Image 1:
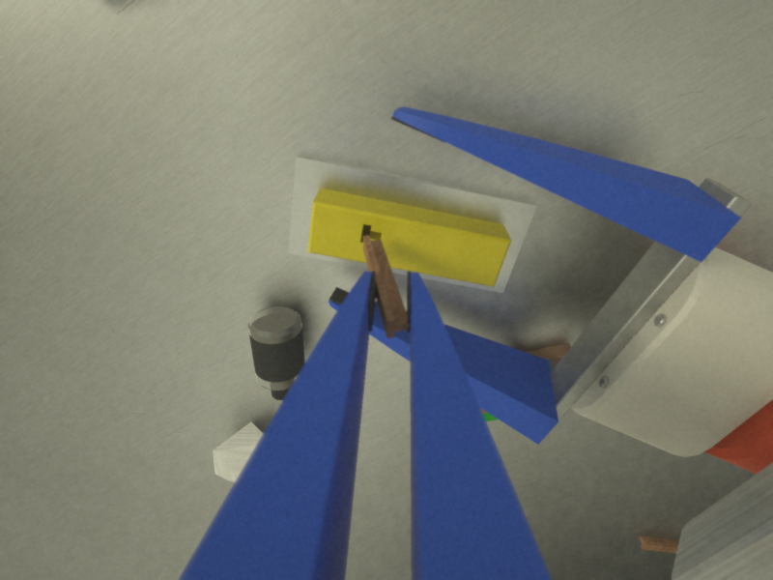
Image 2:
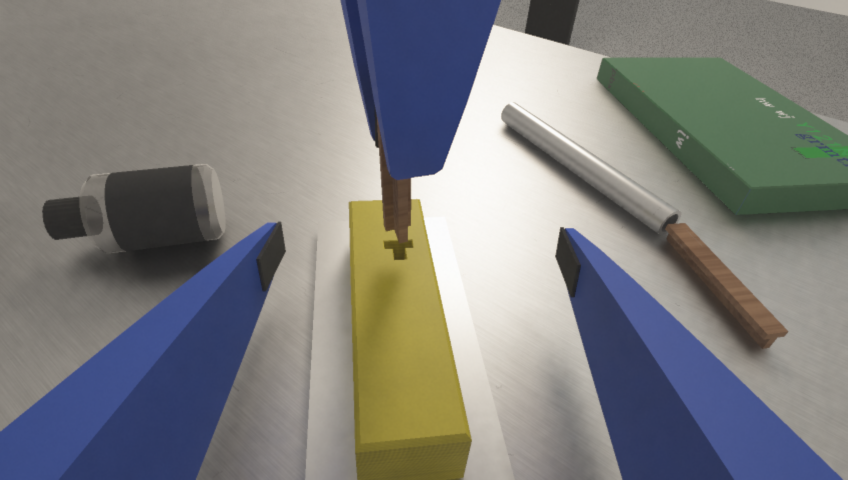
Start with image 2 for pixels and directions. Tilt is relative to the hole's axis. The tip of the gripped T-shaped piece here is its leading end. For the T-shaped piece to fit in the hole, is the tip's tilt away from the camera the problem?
Yes
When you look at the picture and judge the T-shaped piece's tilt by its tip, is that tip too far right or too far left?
The tip is too far right.
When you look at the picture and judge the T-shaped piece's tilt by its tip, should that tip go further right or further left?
The tip should go further left.
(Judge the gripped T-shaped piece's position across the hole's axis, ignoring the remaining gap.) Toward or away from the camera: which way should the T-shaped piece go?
Away from the camera
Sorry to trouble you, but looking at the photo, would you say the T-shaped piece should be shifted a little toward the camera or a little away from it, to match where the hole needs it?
away
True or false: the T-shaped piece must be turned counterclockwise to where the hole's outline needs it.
False
